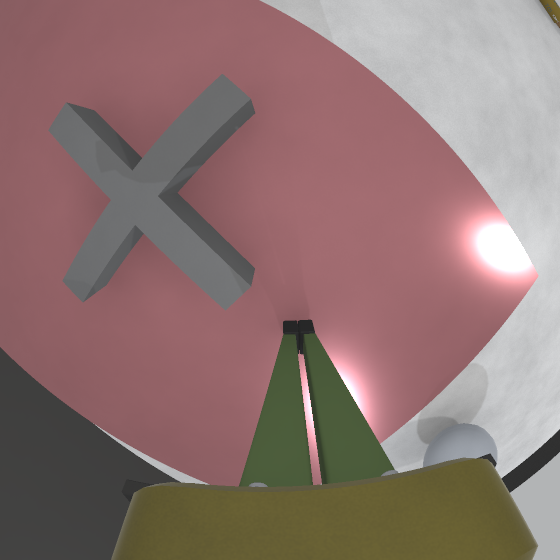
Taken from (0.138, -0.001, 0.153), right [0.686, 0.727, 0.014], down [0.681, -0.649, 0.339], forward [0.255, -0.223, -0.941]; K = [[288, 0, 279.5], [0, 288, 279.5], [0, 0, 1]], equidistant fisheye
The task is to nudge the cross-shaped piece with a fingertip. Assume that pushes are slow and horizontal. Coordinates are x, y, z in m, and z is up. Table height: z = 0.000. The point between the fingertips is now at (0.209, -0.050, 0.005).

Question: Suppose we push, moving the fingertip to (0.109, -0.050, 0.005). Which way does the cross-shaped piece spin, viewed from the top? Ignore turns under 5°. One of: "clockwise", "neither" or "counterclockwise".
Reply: neither

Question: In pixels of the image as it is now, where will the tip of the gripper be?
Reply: (172, 208)
